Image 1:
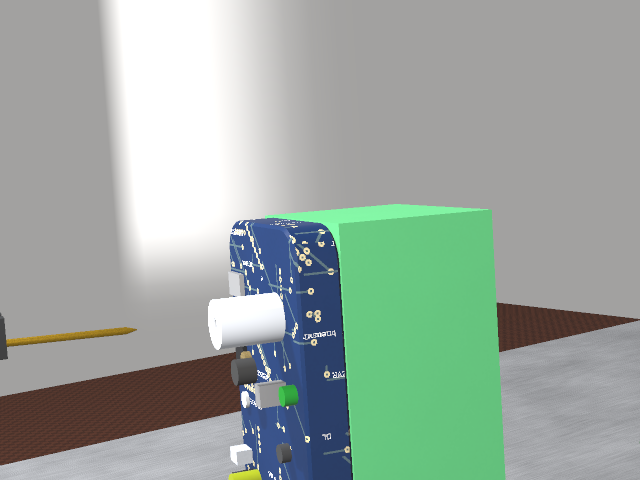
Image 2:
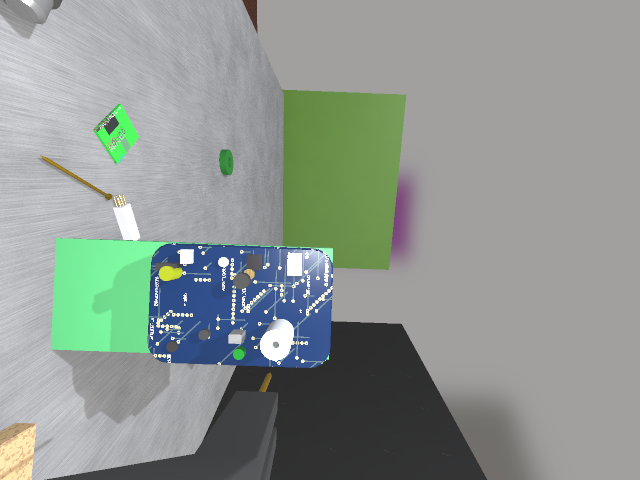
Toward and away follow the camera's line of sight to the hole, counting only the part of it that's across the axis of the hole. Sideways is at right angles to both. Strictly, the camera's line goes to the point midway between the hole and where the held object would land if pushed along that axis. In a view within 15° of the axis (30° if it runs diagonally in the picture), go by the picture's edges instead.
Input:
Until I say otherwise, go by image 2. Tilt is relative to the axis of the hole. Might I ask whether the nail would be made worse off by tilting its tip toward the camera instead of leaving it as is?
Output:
No
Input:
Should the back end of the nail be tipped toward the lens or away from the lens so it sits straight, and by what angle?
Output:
Away from the lens, 5°
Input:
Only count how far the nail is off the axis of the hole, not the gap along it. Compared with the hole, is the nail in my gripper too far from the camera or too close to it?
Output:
It's too far from the camera.
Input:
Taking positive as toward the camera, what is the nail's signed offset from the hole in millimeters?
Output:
-1.5 mm
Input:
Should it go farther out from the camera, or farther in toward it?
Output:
Farther in toward the camera, 1.5 mm.
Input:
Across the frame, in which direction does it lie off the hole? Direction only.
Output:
right
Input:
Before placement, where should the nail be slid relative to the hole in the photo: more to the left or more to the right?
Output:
It should be slid more to the left.
